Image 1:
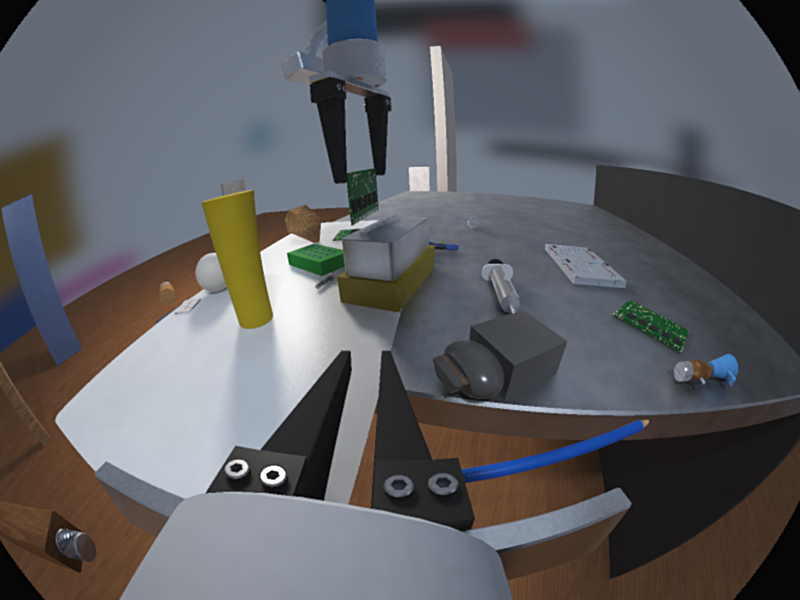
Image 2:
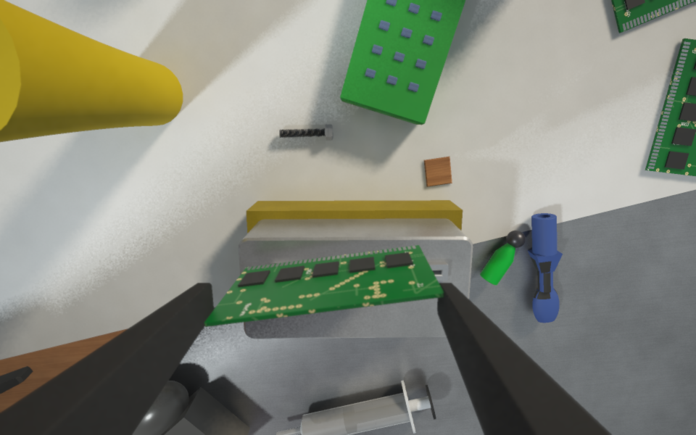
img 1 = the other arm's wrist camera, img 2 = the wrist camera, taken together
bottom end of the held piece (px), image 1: (366, 216)
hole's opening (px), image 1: (381, 222)
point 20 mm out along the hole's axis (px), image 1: (380, 203)
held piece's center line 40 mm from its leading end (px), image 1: (363, 176)
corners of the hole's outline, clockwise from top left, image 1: (364, 230), (394, 215), (396, 215), (366, 231)
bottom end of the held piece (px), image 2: (332, 257)
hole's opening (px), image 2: (359, 273)
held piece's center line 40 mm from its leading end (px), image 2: (324, 300)
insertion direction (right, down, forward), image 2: [-0.02, -0.22, 0.97]
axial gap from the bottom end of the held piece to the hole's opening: 8.3 mm
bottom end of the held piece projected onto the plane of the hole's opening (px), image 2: (333, 251)
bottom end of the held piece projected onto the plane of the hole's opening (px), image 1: (367, 224)

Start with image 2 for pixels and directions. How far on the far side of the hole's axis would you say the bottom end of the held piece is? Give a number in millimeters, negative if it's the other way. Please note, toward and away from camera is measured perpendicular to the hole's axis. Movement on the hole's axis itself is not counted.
-10.4

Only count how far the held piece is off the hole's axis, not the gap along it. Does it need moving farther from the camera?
Yes.

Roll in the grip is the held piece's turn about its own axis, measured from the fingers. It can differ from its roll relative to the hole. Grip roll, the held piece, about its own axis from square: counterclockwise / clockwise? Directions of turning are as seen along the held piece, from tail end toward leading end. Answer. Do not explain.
counterclockwise

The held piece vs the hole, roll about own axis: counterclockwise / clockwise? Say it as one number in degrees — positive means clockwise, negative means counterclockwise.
-8

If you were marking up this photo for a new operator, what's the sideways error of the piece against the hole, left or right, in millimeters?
Left, 12.2 mm

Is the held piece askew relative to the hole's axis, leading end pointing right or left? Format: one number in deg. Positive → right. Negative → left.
+1
